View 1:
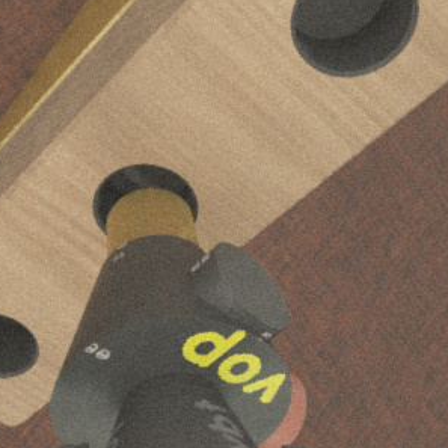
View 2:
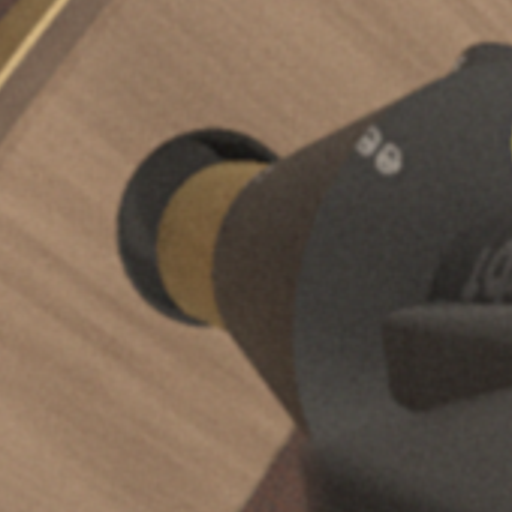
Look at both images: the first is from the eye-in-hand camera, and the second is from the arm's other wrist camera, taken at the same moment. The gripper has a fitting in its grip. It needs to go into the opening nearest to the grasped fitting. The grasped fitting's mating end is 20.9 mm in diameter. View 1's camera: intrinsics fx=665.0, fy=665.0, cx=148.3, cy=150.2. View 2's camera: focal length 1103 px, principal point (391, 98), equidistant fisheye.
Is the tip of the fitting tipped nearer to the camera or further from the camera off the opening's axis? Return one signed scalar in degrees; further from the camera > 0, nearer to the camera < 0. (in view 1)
-1

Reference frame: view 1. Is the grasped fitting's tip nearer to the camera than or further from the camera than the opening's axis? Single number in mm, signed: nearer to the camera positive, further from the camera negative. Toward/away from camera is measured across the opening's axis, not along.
-2

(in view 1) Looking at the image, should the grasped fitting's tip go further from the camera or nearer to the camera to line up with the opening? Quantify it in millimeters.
nearer, 2 mm

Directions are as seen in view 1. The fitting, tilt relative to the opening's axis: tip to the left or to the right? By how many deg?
left, 6°

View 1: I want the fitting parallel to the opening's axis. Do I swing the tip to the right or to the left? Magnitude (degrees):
right, 6°
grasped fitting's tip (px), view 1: (149, 221)
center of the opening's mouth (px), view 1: (145, 209)
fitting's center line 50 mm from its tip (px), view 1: (170, 395)
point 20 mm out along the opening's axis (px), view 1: (141, 262)
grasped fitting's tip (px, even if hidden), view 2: (230, 244)
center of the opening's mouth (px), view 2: (213, 228)
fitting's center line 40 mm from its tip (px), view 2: (421, 289)
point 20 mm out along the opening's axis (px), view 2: (274, 243)
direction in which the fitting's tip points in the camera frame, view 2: [-0.58, 0.00, 0.82]
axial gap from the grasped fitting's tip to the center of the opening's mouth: 2 mm
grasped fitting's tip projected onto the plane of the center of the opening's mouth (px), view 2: (223, 242)
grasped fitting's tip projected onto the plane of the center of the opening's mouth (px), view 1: (150, 215)

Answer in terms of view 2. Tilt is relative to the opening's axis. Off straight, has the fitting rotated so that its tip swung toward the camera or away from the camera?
Toward the camera

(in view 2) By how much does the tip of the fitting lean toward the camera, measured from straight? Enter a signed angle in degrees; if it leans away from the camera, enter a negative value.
7°
